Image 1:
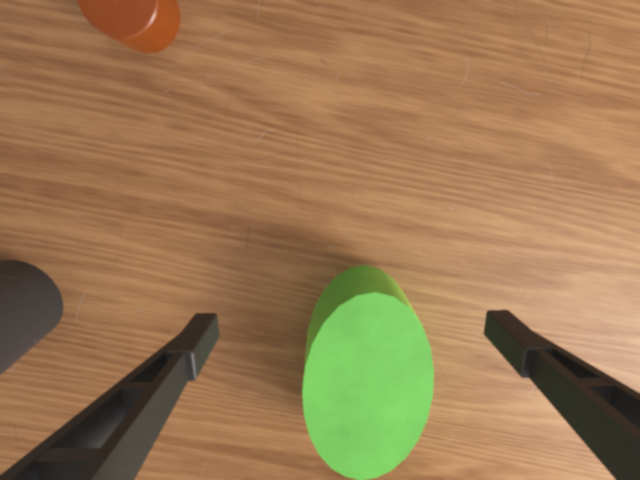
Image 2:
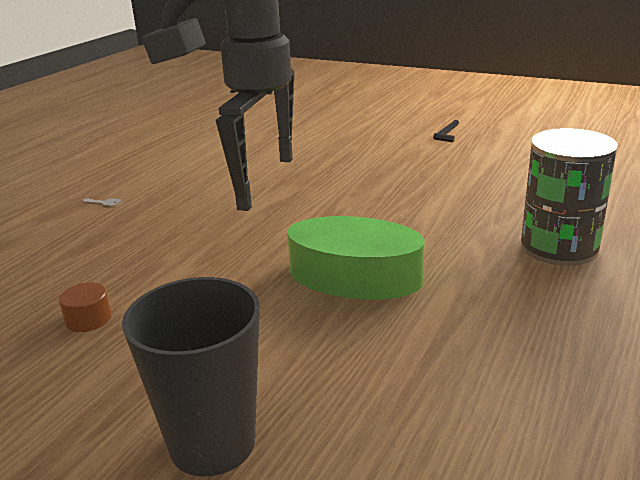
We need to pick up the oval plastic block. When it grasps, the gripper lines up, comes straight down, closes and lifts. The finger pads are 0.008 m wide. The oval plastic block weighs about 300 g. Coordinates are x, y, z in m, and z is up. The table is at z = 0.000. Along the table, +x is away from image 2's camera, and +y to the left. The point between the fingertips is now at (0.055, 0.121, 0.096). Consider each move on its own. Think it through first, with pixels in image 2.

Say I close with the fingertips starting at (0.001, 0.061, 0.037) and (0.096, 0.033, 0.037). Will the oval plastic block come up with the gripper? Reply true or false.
Open fingertips: (337, 268) and (363, 218)
Their height above the table: 0.037 m
Way in: clear.
The fingers overlap it by 0.007 m from their tips.
Width at the pads: 0.075 m
Once gripped, the pads press on it head-on.
Weight: about 300 g
Center of mass: (354, 256), 0.004 m horizontally from the middle of where it's gripped
The pads can hold that.
Answer: true

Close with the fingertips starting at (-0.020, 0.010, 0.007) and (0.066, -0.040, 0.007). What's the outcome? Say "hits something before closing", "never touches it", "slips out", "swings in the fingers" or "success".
Open fingertips: (398, 309) and (441, 257)
Their height above the table: 0.007 m
Way in: clear.
The fingers overlap it by 0.036 m from their tips.
They meet a corner or a slope.
That's too steep for friction to hold.
Answer: slips out

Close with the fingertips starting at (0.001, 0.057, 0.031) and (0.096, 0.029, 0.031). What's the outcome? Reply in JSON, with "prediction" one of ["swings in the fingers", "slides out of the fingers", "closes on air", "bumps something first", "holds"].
Open fingertips: (341, 274) and (367, 223)
Their height above the table: 0.031 m
Way in: clear.
The fingers overlap it by 0.013 m from their tips.
Width at the pads: 0.075 m
Once gripped, the pads press on it head-on.
Weight: about 300 g
Center of mass: (354, 256), 0.001 m horizontally from the middle of where it's gripped
The pads can hold that.
Answer: {"prediction": "holds"}

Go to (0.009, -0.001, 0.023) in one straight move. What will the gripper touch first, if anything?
Path of the gripper's tip: (266, 182) to (407, 274)
Height above the table: 0.096 m to 0.023 m
After 0.109 m, a finger hits the oval plastic block at (376, 223).
Answer: The oval plastic block

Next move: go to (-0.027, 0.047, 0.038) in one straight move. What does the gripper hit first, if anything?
Path of the gripper's tip: (266, 182) to (354, 284)
Height above the table: 0.096 m to 0.038 m
After 0.113 m, a finger hits the oval plastic block at (354, 245).
Answer: The oval plastic block
